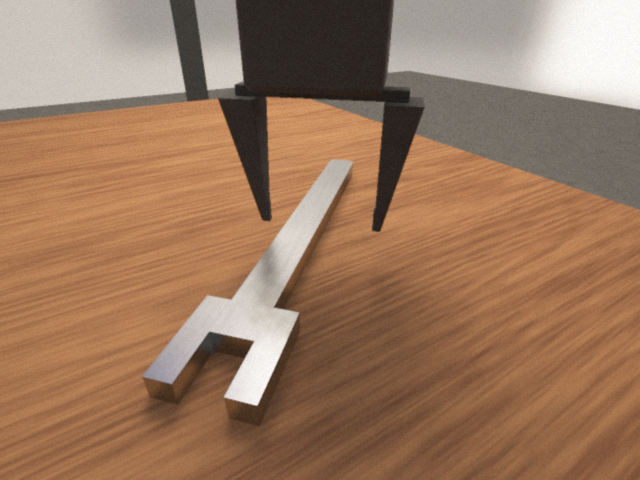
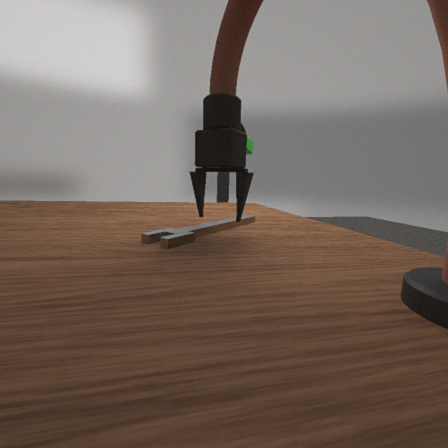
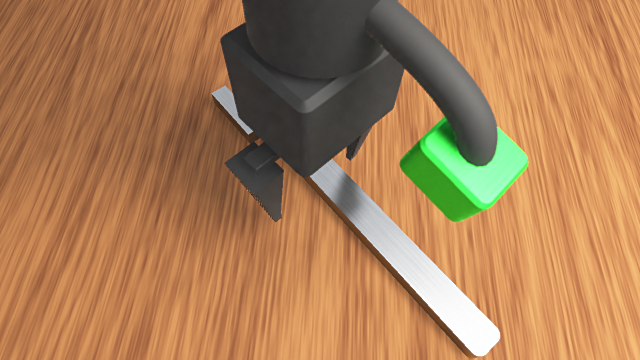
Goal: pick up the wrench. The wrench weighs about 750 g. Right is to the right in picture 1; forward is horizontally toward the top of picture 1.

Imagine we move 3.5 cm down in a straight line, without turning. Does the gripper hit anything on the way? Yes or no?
Yes
